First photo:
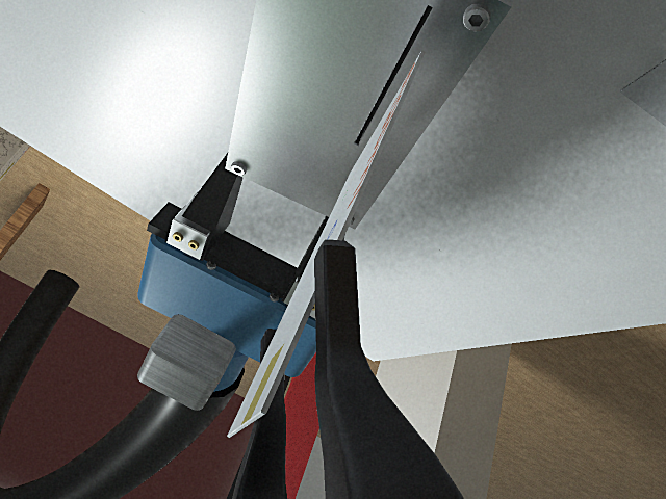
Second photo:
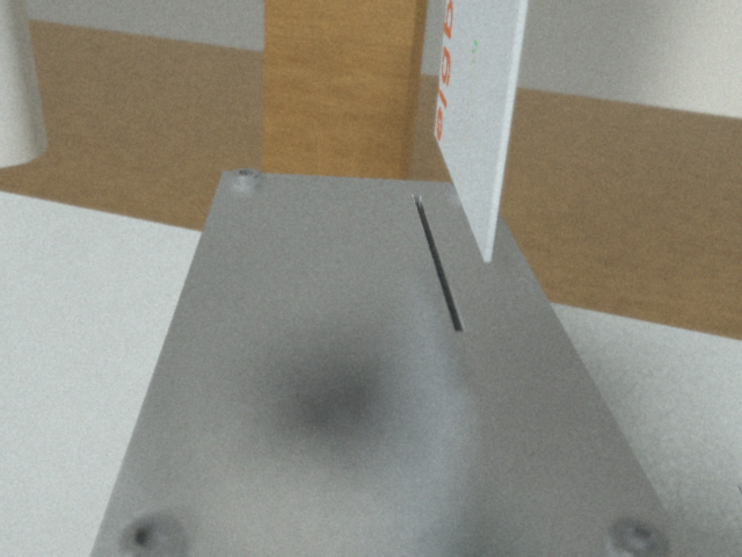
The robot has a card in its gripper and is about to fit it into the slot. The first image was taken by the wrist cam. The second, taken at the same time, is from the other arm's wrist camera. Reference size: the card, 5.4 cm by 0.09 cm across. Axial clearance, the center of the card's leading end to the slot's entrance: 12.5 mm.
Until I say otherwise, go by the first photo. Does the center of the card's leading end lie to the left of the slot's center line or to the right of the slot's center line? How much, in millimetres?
2.3 mm right
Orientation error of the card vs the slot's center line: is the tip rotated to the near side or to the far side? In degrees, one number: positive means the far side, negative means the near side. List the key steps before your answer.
Tip at [381, 122]
50 mm back along its center line: [311, 274]
If it were straight, that would be at [320, 274]
The difference has a component of 3.6 px to the far side
At about 1.99 px/mm, that's 3.6 / 1.99 = 1.8 mm
Its back end leans asin(1.8 / 50) = 2° that way, so its tip points to the near side
Final answer: -2
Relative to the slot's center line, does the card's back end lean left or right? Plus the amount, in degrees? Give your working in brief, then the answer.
Tip at [381, 122]
50 mm back along its center line: [311, 274]
If it were straight, that would be at [320, 274]
The difference has a component of 7.8 px left
At about 4.43 px/mm, that's 7.8 / 4.43 = 1.8 mm
Its back end leans asin(1.8 / 50) = 2° that way, so its tip points right
Final answer: 2 degrees left
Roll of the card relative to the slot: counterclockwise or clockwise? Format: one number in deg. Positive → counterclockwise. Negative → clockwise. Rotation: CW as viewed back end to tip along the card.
0
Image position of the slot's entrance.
[387, 86]
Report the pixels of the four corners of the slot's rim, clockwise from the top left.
[425, 9], [430, 12], [358, 143], [355, 141]
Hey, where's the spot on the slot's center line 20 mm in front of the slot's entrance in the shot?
[366, 135]
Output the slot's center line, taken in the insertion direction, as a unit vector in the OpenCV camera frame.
[0.32, -0.81, 0.50]
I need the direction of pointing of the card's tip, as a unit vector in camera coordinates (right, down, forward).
[0.36, -0.81, 0.47]
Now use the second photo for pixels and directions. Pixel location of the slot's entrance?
[434, 250]
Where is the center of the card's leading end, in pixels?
[457, 186]
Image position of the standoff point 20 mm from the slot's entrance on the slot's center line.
[448, 141]
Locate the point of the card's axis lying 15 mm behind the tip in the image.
[466, 99]
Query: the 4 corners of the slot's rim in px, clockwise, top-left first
[414, 196], [420, 197], [462, 326], [454, 326]
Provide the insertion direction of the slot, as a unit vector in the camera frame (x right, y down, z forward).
[-0.08, 0.89, 0.46]
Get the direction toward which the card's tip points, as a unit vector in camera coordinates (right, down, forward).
[-0.05, 0.87, 0.49]
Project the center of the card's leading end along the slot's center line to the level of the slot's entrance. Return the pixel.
[448, 253]
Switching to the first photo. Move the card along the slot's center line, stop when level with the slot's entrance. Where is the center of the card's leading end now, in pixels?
[393, 92]
